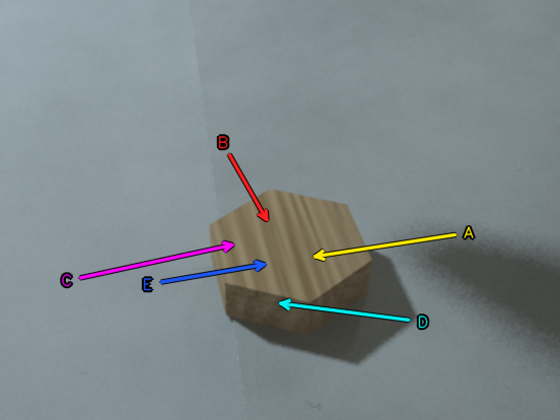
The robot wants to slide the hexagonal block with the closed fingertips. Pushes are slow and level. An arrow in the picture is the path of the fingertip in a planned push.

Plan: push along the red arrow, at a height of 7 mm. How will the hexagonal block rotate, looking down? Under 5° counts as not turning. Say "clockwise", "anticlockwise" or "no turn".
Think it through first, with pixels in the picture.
The push goes from (229, 154) to (266, 219).
In the picture, it goes mostly down.
The center of mass is at (288, 258).
The push's line passes through the center of mass.
Pushing down, through the center of mass, slides it with almost no turn.
Answer: no turn
